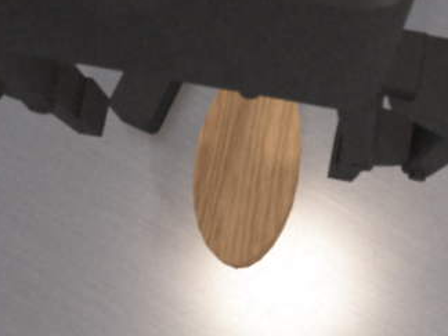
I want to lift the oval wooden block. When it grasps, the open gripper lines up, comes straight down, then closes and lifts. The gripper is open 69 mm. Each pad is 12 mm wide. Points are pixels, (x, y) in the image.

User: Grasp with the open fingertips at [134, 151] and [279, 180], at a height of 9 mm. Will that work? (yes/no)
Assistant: no
